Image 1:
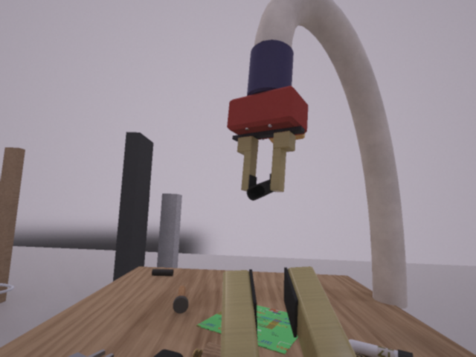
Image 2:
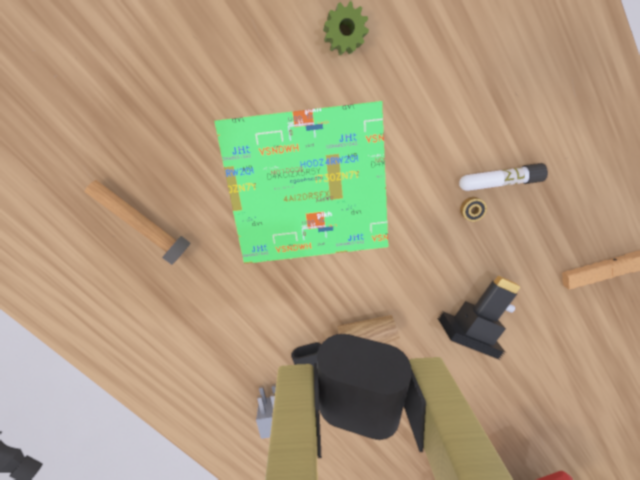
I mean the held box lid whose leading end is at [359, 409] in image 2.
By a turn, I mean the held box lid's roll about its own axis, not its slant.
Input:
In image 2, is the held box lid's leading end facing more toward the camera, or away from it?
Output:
Away
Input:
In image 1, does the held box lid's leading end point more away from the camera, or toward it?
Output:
Toward
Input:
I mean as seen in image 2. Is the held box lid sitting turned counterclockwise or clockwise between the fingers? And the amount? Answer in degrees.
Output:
Clockwise, 21°
